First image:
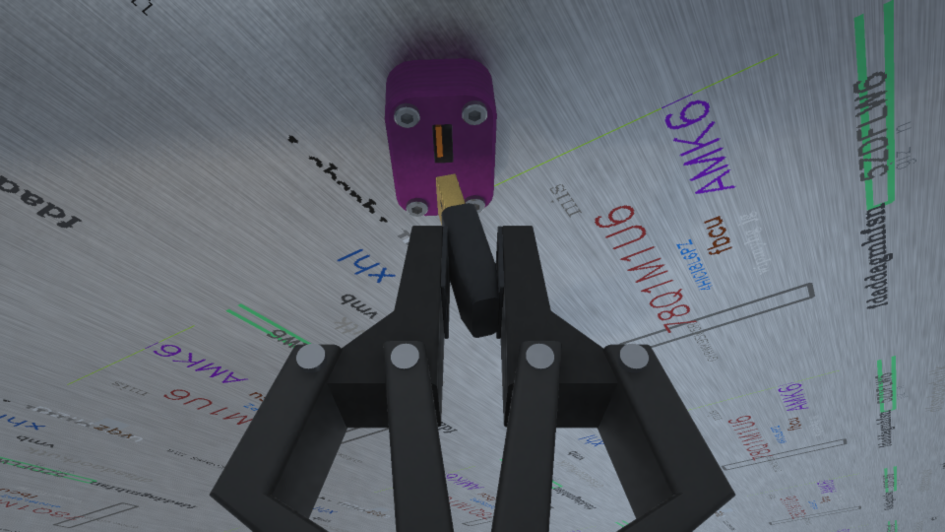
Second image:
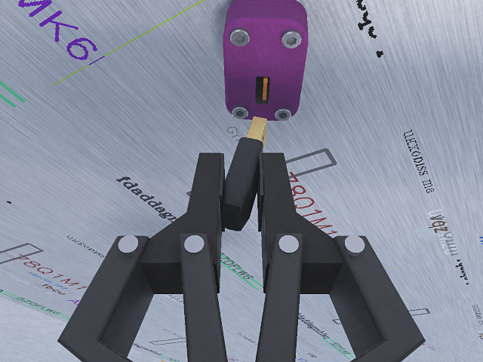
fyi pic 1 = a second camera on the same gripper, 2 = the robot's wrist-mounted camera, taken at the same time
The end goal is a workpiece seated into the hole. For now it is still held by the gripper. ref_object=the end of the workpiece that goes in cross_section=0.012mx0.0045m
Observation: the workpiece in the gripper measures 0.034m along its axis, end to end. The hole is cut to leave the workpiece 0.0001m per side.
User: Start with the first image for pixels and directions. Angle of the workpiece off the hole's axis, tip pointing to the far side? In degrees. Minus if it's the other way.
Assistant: 0
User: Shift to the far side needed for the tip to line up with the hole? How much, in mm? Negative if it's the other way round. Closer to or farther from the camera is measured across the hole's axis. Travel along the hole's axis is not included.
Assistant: 1.1
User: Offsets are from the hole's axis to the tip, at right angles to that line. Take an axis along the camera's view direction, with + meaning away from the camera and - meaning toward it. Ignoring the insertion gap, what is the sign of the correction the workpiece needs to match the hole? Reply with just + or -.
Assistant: +
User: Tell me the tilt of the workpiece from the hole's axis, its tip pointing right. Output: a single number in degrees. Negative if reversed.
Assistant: -11
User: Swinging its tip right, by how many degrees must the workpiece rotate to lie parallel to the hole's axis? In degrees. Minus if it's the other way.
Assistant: 11
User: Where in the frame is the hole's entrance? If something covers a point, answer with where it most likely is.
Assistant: x=443, y=144
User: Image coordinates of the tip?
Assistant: x=446, y=194
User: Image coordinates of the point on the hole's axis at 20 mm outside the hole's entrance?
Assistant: x=445, y=203
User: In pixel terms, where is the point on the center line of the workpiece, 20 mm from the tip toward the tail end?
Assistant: x=467, y=261
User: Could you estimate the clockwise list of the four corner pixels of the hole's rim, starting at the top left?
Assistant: x=432, y=124, x=452, y=124, x=453, y=162, x=434, y=163
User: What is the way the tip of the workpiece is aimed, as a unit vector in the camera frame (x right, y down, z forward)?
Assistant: [-0.25, -0.77, 0.59]
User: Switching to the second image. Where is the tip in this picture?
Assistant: x=259, y=130
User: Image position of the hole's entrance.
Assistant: x=262, y=90
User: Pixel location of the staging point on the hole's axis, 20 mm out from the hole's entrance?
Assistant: x=260, y=132
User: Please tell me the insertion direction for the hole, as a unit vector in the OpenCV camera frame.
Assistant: [0.06, -0.80, 0.60]
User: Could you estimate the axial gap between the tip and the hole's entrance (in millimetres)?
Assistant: 18.1
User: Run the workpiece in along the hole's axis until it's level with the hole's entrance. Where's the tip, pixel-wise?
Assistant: x=261, y=93
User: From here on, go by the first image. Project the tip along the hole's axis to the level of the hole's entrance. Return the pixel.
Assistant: x=443, y=140
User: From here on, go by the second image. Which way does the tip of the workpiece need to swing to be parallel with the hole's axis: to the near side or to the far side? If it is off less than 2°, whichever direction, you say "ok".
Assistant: ok
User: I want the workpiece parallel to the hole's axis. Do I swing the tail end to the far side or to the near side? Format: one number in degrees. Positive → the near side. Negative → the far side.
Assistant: 0
